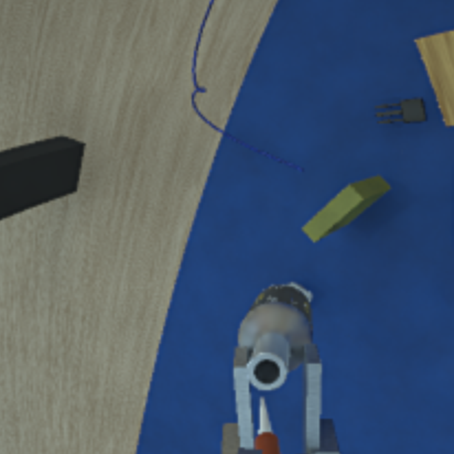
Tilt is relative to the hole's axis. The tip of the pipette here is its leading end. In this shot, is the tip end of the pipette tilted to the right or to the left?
It's tilted to the left.

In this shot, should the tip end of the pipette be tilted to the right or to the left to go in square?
It should be tilted to the right.

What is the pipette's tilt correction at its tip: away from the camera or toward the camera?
The tip needs 2° away from the camera.

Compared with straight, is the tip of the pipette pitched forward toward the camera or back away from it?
The tip is pitched forward toward the camera.

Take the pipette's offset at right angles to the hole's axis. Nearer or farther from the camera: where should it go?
nearer

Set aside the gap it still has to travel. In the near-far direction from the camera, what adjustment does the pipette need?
Move it nearer the camera.

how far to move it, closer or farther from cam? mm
closer, 7.1 mm
